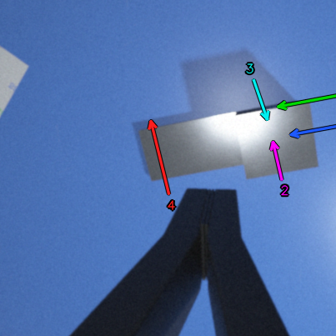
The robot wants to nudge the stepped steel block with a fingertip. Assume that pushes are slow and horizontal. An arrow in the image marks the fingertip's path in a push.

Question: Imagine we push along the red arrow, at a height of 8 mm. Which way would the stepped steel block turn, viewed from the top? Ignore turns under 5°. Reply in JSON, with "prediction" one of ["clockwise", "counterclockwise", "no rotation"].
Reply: {"prediction": "clockwise"}
